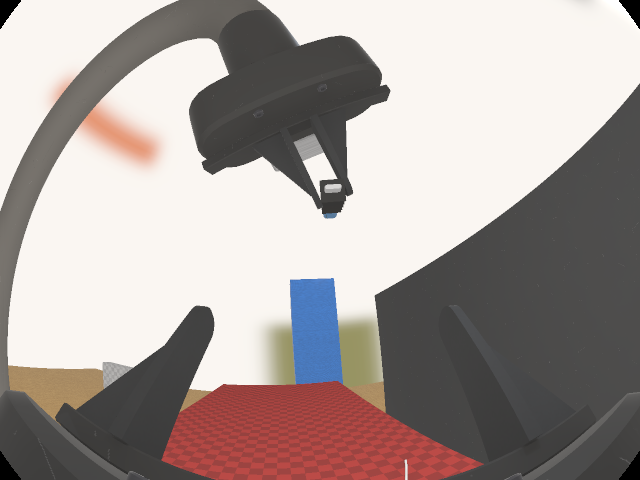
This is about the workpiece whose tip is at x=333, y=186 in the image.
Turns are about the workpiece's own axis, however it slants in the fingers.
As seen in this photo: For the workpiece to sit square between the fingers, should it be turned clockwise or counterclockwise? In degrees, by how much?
Counterclockwise, 19 deg
